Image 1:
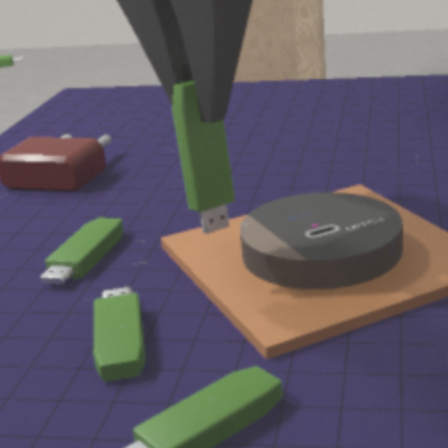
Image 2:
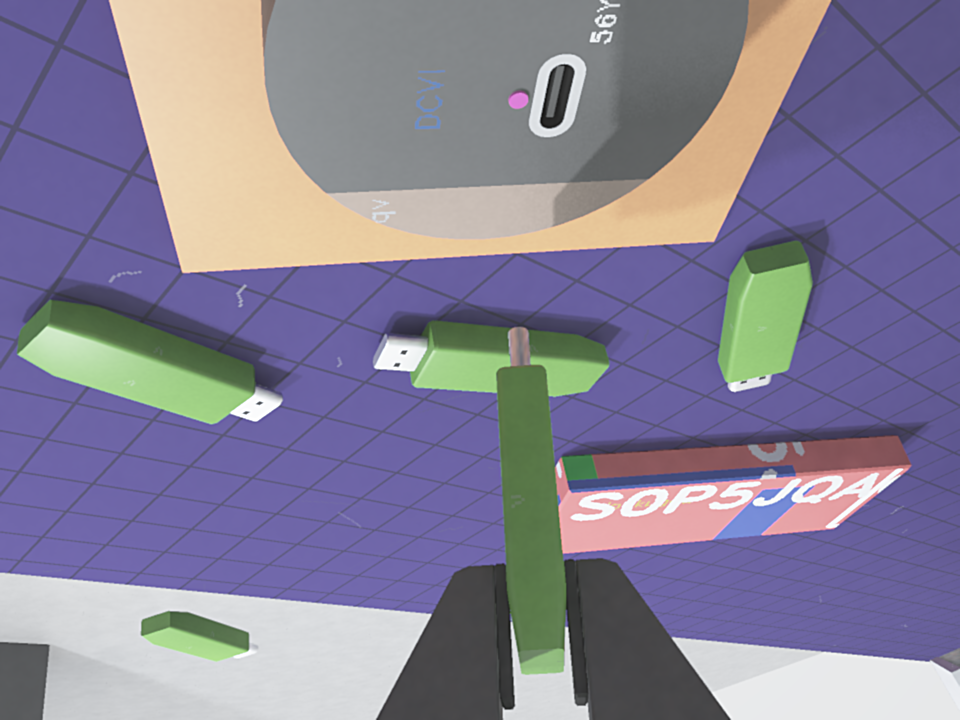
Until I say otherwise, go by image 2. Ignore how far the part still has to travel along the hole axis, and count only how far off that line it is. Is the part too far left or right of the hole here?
left
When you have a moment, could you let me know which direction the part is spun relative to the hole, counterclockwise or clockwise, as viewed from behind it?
Counterclockwise
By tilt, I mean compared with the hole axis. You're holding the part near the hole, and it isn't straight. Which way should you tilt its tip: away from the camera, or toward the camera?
toward
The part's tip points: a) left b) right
b
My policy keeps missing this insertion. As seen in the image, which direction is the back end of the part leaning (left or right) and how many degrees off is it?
Left, 7 degrees
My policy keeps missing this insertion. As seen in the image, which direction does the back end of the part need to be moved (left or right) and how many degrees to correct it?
Right, 7 degrees
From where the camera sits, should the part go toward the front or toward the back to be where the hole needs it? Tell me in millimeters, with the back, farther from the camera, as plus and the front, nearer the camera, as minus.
-30.3 mm
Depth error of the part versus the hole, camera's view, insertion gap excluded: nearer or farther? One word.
farther
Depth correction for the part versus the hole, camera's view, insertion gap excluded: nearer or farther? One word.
nearer
